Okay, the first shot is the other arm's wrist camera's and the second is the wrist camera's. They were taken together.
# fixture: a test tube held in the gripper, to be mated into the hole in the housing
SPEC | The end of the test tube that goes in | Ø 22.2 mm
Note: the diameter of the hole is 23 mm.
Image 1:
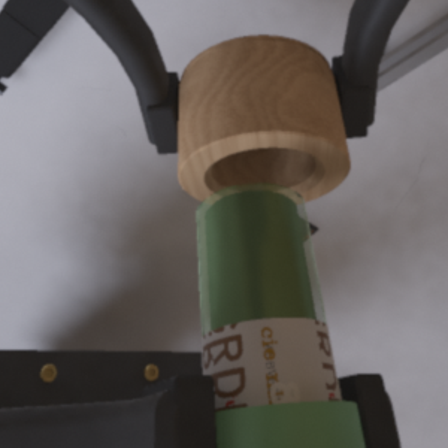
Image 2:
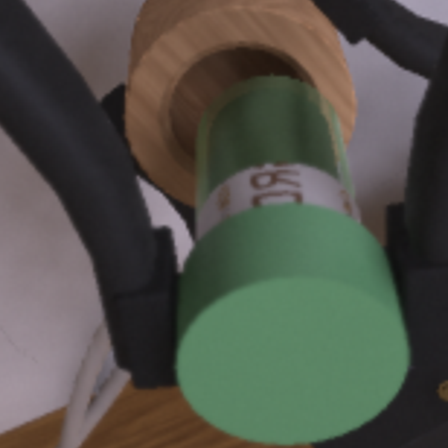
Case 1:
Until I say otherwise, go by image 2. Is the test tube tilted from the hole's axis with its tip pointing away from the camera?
No
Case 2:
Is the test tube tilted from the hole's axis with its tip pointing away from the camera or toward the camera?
Toward
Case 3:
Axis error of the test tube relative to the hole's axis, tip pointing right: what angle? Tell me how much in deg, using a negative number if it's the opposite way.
1.2
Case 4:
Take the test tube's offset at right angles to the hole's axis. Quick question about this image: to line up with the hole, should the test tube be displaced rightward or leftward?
It should be displaced leftward.
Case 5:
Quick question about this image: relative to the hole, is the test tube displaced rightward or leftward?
It's displaced rightward.
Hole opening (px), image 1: (264, 177)
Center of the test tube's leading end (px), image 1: (250, 205)
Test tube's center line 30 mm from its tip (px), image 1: (268, 370)
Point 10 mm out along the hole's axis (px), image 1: (268, 221)
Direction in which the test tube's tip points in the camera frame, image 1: [-0.07, -0.79, 0.61]
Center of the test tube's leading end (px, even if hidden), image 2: (268, 136)
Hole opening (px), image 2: (240, 118)
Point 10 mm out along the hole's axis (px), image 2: (243, 149)
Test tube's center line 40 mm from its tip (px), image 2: (286, 309)
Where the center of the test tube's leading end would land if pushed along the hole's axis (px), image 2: (265, 115)
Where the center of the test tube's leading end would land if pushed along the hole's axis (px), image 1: (247, 174)
